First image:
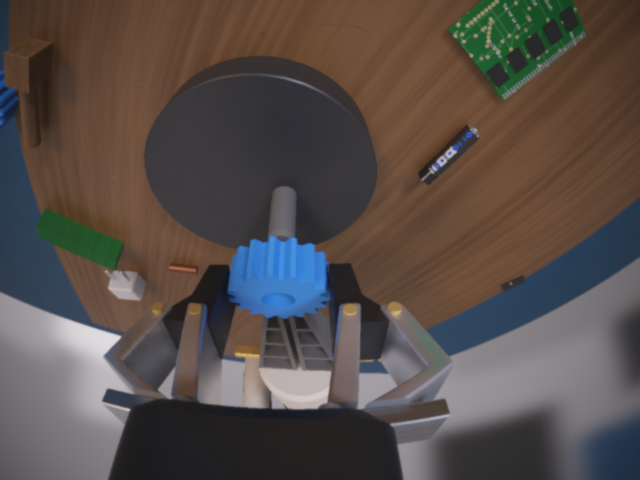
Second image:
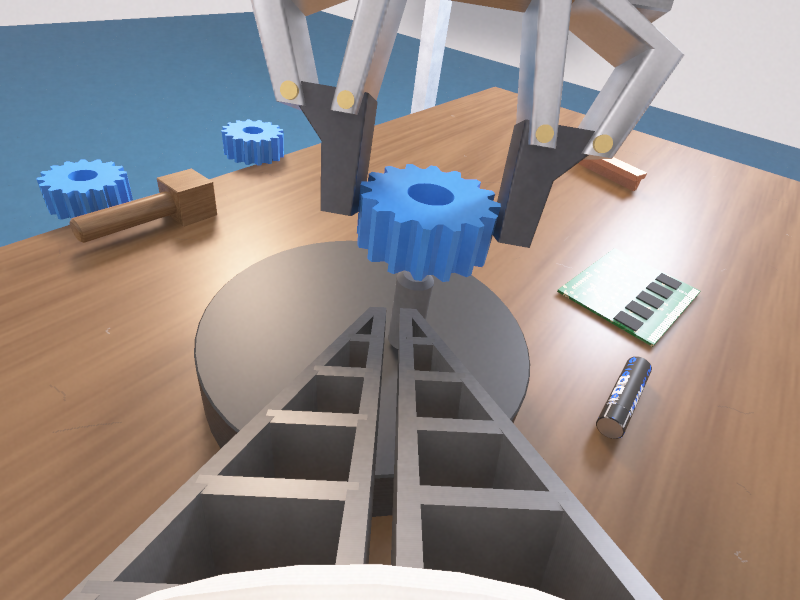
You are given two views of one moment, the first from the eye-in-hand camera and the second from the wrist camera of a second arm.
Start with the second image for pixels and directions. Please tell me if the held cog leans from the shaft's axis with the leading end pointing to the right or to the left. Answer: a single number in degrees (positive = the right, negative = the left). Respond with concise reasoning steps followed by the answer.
Leading end at [422, 242]
10 mm back along its center line: [427, 214]
If it were straight, that would be at [427, 214]
The difference has a component of 0.0 px to the right
At about 3.3 px/mm, that's 0.0 / 3.3 = 0.0 mm
Its back end leans asin(0.0 / 10) = 0° that way
Final answer: 0

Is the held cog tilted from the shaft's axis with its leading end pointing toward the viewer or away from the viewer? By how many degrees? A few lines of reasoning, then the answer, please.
If it were straight, the held cog would be seen about 59° from end-on
It's seen about 59° from end-on
Its back end leans 59 - 59 = 0°
Final answer: 0 degrees

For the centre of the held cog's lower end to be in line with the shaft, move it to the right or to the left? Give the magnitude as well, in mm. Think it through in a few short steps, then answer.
Leading end at [422, 242], shaft at [416, 274]
Gap along the axis ≈ 12.7 mm
Pushed straight on, it lands at [416, 274]
Its miss has a component of 0.2 px to the right
Scale that way ≈ 3.0 px/mm
Offset = 0.2 / 3.0 = 0.1 mm
Final answer: 0.1 mm left
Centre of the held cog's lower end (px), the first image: [280, 265]
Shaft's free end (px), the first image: [281, 241]
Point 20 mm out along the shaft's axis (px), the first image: [279, 279]
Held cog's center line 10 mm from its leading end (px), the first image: [279, 285]
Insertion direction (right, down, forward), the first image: [-0.03, -0.81, 0.59]
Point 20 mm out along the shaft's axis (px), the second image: [425, 221]
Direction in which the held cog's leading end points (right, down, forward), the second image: [-0.12, 0.77, 0.62]
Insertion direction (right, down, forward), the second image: [-0.12, 0.77, 0.62]
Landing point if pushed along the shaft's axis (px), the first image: [281, 241]
